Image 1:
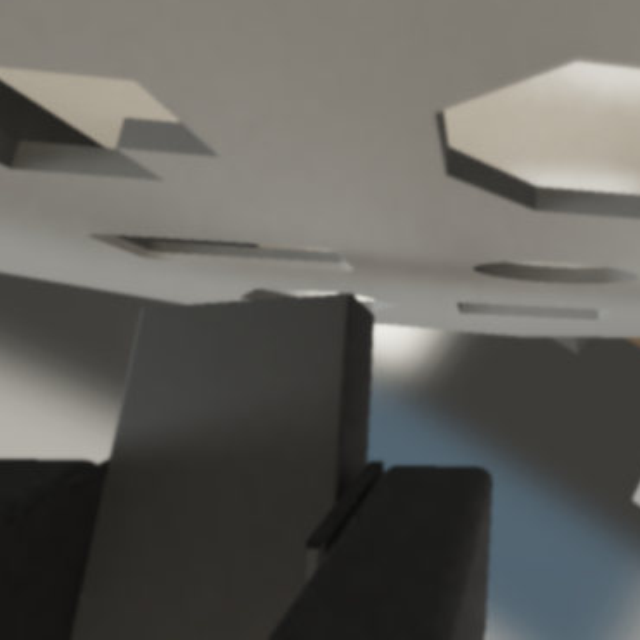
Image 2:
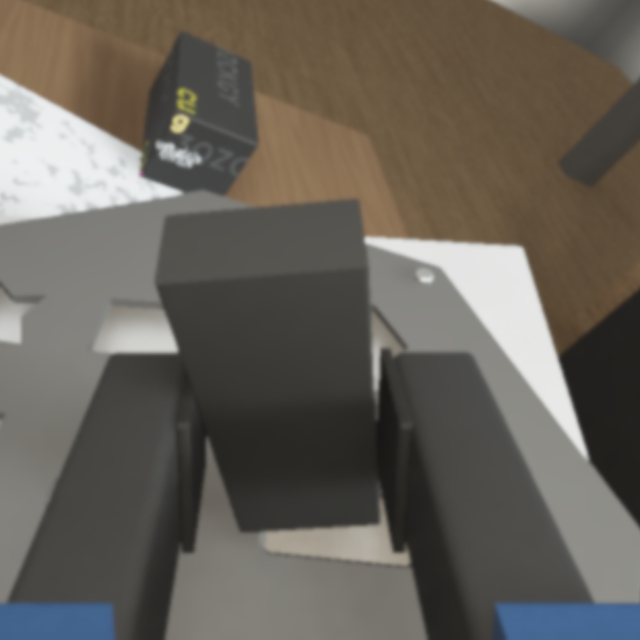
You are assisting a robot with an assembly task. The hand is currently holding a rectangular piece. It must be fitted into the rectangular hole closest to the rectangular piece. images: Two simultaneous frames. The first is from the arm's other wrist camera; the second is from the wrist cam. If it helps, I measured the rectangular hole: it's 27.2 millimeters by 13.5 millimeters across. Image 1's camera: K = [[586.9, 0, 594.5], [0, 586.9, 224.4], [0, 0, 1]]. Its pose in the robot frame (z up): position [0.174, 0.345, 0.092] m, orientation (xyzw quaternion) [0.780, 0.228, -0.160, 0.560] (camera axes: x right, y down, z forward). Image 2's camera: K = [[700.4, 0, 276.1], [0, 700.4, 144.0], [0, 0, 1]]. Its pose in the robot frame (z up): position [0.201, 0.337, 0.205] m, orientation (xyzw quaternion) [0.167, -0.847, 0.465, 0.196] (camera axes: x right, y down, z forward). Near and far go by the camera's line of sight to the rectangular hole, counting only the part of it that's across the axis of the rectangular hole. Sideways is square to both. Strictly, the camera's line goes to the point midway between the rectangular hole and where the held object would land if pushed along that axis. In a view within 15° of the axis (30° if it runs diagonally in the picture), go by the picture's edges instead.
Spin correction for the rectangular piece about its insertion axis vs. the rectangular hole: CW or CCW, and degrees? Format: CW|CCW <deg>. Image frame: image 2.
CW 6
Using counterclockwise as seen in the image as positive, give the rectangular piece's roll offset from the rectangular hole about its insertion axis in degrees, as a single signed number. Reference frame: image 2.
6
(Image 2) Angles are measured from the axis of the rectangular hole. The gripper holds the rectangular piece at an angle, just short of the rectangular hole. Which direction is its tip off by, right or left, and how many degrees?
Right, 6 degrees
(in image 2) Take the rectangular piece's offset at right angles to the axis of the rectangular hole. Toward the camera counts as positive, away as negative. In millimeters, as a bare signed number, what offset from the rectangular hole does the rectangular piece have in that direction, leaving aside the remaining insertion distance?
1
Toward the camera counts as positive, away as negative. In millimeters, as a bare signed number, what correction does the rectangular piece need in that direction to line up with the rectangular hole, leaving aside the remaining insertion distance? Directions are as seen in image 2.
-1
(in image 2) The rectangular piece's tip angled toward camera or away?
away
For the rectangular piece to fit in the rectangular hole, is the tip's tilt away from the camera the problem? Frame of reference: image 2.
Yes
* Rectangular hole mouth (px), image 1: (234, 254)
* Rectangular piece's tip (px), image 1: (267, 312)
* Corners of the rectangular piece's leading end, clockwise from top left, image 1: (139, 307), (351, 292), (375, 316), (191, 330)
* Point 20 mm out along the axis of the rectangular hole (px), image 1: (204, 405)
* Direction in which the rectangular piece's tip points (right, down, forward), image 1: [-0.10, -0.91, 0.40]
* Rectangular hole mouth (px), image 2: (338, 519)
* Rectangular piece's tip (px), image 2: (308, 495)
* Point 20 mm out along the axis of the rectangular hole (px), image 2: (343, 453)
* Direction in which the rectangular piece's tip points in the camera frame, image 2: [0.11, 0.77, 0.62]
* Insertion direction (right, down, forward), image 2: [0.00, 0.86, 0.51]
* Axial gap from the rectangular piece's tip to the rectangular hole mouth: 8 mm
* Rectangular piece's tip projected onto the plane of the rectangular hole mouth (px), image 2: (307, 520)
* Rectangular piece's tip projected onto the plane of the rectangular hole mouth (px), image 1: (277, 255)
